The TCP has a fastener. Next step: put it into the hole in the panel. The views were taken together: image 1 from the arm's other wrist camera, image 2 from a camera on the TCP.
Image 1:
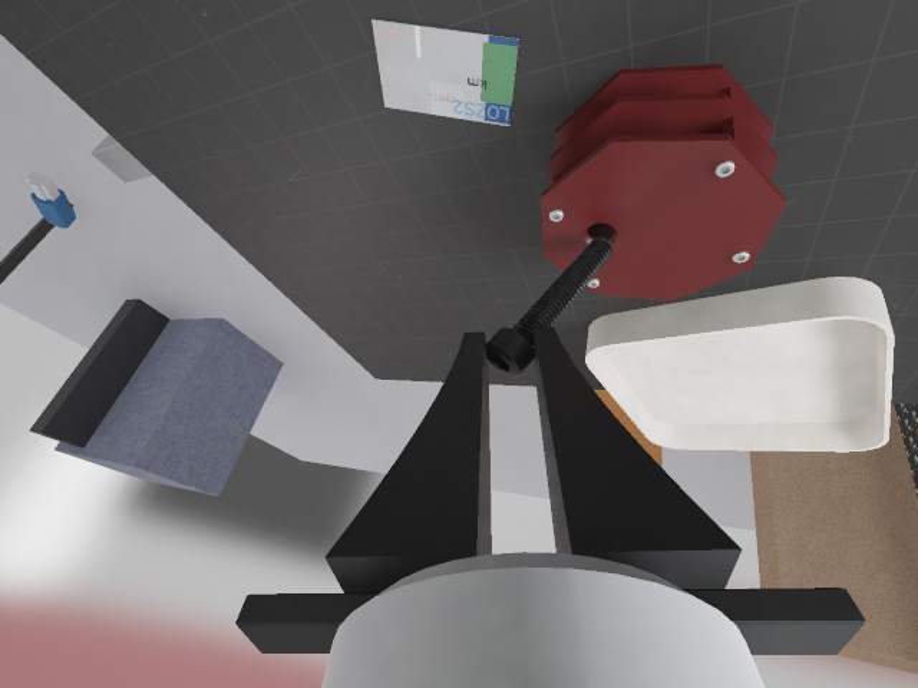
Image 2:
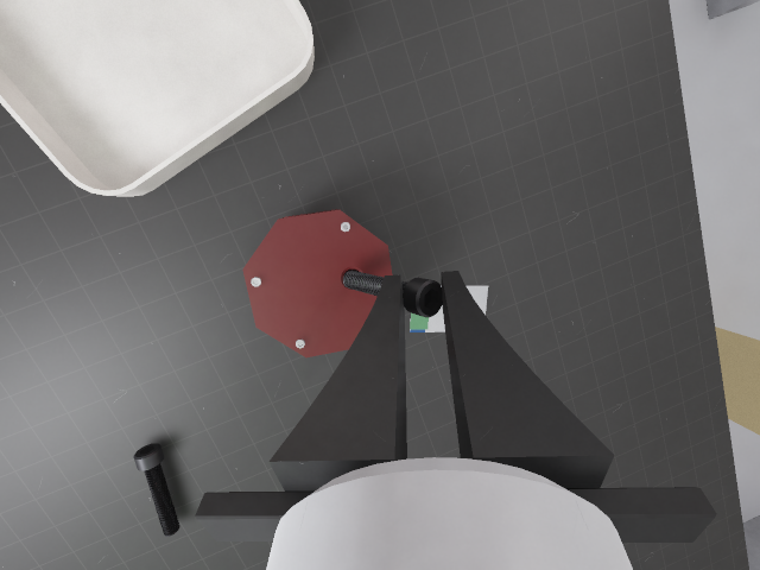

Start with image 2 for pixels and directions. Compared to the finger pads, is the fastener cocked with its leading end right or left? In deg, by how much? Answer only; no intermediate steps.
left, 41°
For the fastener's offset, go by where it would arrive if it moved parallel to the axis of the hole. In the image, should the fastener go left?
No
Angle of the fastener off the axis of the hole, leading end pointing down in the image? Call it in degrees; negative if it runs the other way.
2
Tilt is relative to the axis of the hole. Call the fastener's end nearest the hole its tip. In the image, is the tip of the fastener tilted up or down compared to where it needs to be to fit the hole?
down
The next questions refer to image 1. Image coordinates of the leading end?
(602, 246)
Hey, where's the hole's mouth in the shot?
(600, 235)
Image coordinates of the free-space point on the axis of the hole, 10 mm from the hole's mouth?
(597, 254)
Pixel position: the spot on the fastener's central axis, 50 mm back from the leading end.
(524, 334)
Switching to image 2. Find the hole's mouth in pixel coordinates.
(352, 278)
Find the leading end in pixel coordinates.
(350, 279)
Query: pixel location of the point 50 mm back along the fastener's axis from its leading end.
(409, 293)
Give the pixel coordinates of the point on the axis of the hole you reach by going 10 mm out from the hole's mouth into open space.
(354, 281)
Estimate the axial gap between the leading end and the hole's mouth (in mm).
5.2 mm
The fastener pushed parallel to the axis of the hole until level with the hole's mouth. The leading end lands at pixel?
(349, 277)
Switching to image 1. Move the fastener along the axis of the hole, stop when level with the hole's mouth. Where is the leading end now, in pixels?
(604, 236)
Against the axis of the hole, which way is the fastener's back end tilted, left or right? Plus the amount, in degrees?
left, 27°
